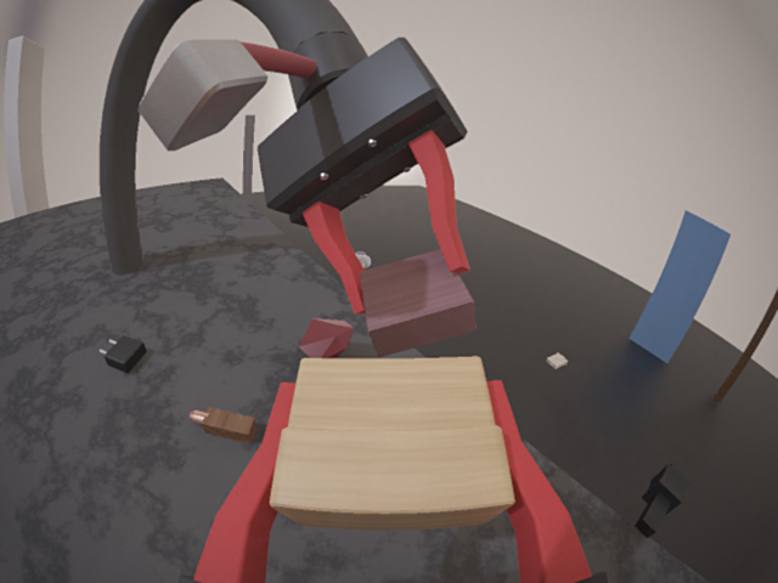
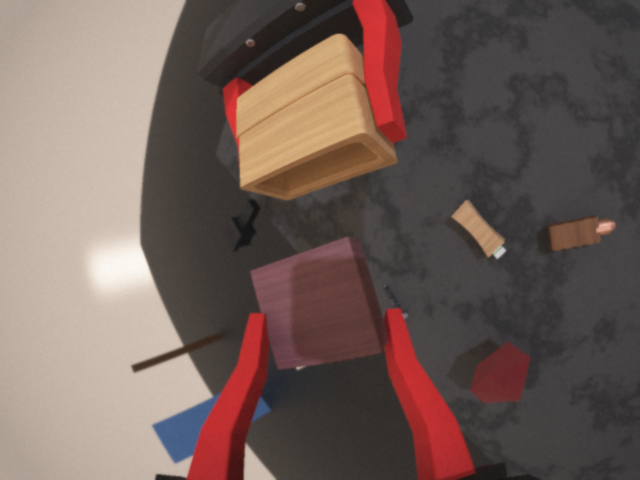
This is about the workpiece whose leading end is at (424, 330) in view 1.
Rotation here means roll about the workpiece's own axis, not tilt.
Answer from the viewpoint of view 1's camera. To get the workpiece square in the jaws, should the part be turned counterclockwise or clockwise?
Counterclockwise
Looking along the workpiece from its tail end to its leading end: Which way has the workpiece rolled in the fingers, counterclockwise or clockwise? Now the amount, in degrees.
22° counterclockwise
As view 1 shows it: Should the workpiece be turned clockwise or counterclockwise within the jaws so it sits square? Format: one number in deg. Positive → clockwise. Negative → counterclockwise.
-22
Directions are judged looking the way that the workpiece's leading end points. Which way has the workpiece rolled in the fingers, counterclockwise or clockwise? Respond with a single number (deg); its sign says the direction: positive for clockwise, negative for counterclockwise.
-22
